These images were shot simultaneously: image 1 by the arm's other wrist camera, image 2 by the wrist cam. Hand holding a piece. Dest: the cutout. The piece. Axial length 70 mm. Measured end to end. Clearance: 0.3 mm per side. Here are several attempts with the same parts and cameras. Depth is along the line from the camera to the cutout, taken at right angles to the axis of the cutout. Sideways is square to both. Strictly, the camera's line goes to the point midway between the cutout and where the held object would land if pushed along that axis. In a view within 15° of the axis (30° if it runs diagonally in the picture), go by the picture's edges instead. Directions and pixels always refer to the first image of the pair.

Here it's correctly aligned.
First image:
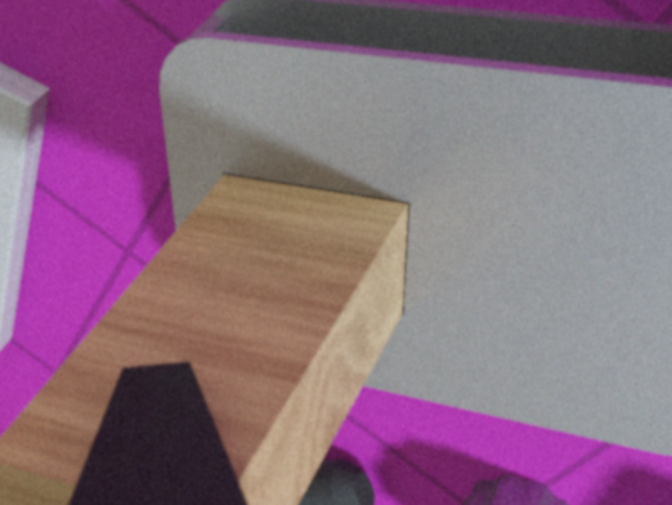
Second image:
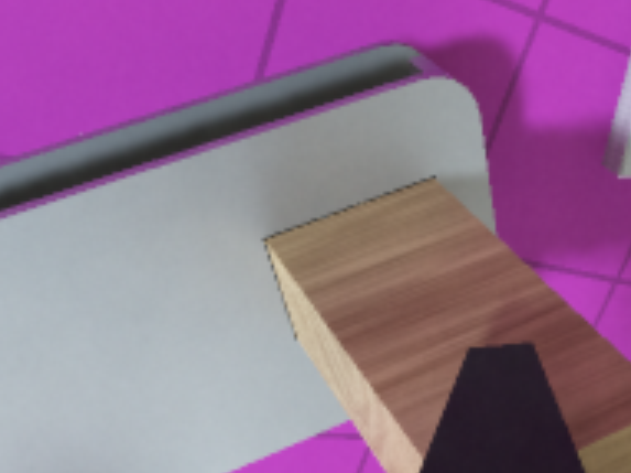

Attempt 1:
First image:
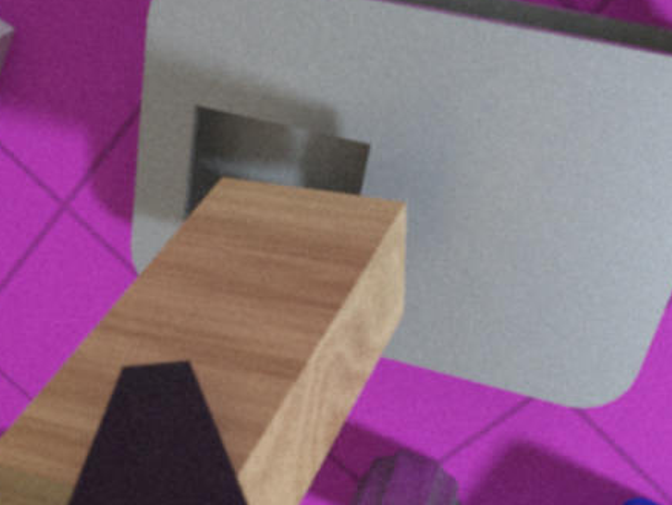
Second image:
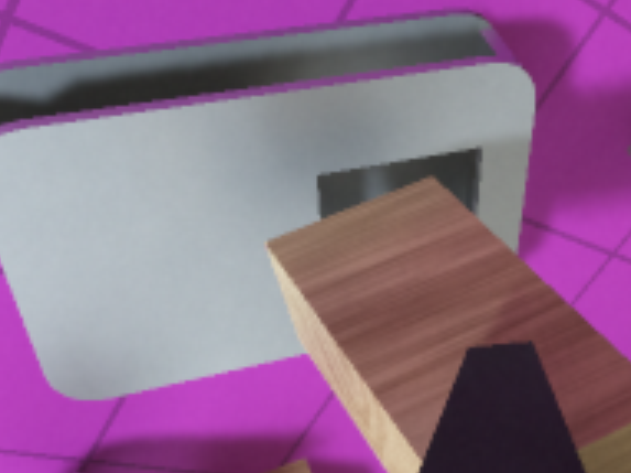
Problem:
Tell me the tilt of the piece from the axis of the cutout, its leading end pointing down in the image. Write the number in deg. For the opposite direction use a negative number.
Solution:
-11

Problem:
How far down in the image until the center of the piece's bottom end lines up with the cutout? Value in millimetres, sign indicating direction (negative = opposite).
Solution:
-4

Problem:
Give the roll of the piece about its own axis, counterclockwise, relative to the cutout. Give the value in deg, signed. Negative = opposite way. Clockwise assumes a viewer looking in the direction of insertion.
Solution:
9
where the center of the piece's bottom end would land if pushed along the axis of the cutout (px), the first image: (334,213)

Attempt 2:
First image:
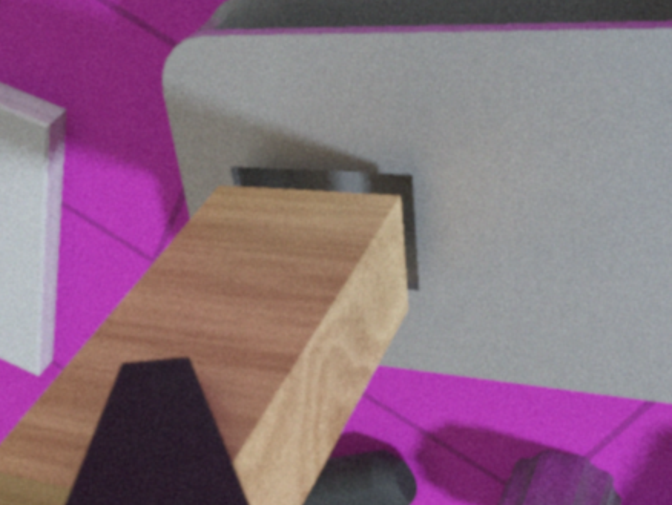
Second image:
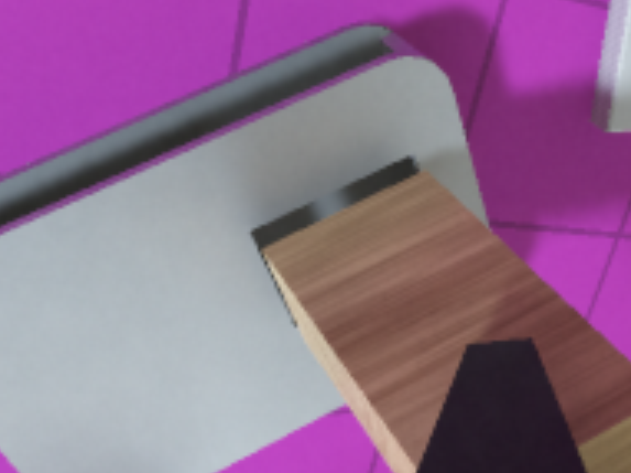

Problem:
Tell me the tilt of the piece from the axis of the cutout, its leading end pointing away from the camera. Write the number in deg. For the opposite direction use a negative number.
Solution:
0

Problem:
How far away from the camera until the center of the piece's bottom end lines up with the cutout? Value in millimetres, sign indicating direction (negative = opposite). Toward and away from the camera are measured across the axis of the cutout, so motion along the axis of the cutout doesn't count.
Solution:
0

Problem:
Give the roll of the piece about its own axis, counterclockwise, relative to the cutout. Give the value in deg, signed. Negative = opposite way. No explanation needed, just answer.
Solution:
0
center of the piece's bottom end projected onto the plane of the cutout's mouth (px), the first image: (326,228)

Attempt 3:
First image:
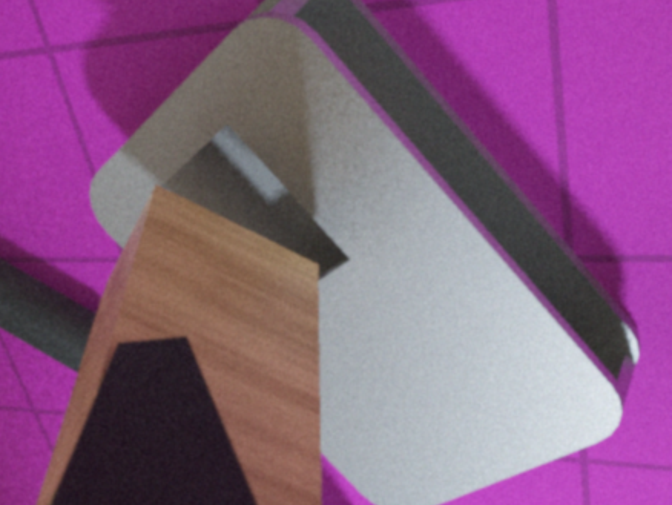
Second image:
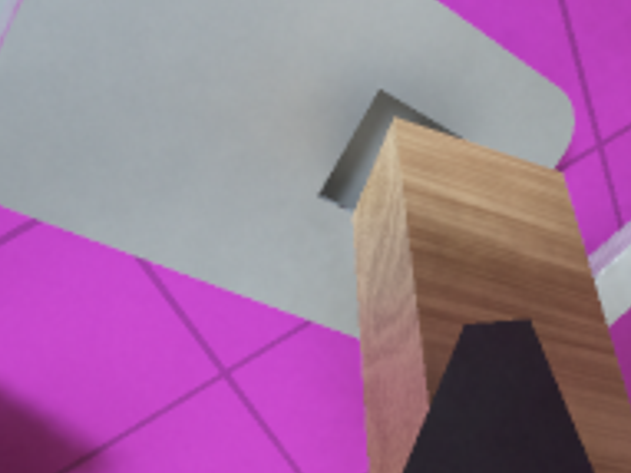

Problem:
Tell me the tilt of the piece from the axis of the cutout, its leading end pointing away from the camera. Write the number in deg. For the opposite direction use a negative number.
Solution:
18

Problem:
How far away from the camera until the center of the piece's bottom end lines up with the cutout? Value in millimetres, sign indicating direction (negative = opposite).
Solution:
-3

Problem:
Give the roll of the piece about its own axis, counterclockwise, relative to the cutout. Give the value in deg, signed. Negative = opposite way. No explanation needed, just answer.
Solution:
16
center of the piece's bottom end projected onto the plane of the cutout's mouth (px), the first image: (241,233)
